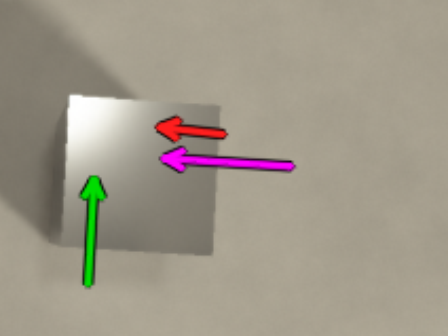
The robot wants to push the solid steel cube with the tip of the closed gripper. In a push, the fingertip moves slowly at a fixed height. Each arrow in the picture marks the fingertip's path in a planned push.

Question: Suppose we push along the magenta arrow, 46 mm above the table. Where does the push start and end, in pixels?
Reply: From (290, 166) to (165, 158)

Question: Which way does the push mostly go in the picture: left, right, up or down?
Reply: left

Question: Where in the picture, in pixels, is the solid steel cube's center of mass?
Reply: (124, 182)

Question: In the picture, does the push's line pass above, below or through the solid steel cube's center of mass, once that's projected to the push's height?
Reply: Above it

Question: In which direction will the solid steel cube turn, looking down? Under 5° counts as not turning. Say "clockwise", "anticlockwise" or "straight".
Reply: anticlockwise
